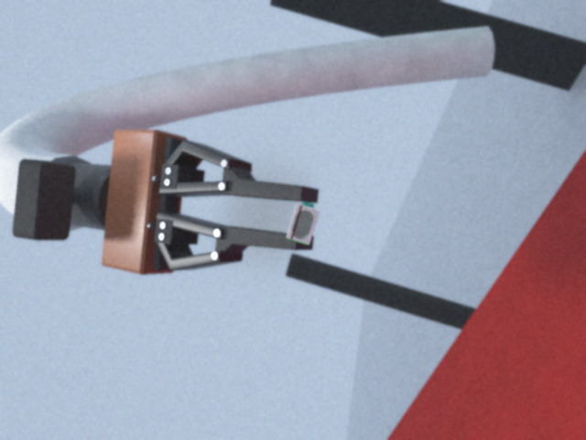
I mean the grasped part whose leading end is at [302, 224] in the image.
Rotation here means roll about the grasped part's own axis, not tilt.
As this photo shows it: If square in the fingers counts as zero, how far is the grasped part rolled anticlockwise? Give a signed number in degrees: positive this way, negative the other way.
-11

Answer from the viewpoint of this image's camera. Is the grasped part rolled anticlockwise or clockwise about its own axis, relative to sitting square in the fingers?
Clockwise

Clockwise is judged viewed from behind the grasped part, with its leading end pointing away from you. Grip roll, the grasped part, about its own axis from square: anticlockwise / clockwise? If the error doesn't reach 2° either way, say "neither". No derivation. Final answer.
Anticlockwise

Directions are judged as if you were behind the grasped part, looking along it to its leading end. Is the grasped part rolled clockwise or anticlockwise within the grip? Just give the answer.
Anticlockwise
